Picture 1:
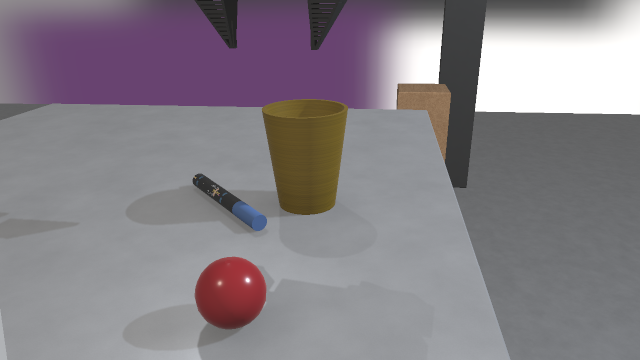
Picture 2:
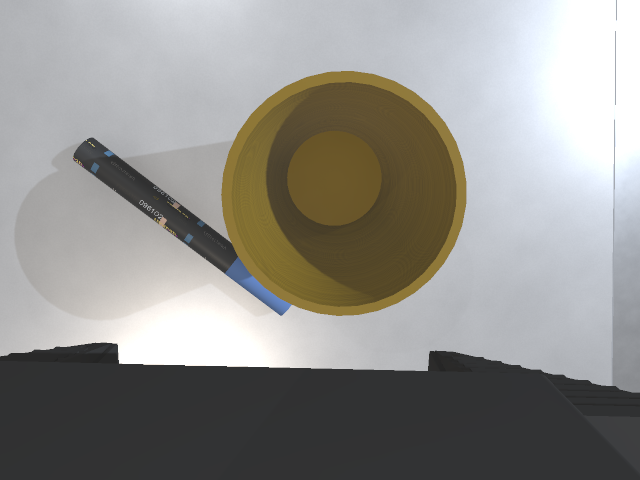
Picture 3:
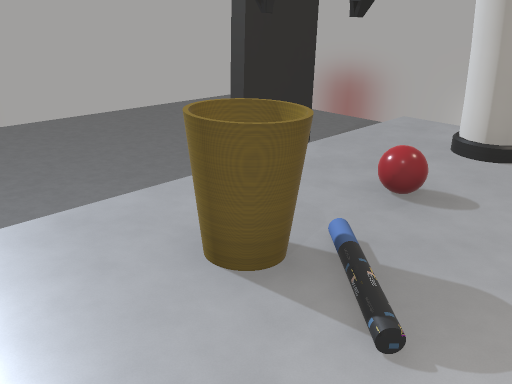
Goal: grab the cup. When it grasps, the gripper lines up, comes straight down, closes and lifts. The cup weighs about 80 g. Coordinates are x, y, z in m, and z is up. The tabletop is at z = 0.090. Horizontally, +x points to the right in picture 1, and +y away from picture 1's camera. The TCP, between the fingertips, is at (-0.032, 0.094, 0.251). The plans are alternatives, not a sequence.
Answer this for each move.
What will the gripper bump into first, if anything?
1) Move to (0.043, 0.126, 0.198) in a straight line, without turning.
Nothing
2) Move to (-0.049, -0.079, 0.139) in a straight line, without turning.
Nothing
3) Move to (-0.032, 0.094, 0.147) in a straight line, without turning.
The cup
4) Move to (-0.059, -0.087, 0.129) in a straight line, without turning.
Nothing
